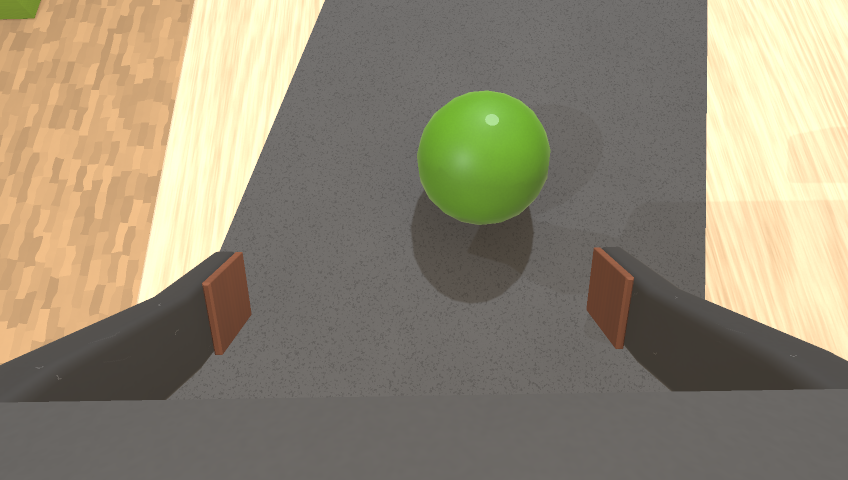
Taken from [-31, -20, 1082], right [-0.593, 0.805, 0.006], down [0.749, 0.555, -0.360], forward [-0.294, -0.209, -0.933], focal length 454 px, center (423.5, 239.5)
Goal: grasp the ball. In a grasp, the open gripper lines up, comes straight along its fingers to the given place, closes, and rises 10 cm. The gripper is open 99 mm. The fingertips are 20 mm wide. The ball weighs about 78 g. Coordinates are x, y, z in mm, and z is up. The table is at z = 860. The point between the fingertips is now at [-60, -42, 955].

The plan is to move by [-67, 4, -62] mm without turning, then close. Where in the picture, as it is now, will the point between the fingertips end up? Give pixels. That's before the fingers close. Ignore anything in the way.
[512, 210]

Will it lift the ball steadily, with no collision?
No

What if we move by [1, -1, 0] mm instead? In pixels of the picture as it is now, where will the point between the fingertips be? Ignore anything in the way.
[414, 283]

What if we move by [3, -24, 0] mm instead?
[348, 243]

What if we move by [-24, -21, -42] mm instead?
[414, 233]

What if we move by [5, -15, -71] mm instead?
[385, 314]

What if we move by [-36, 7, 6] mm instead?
[509, 196]

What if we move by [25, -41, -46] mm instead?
[295, 304]

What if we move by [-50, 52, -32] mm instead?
[616, 280]
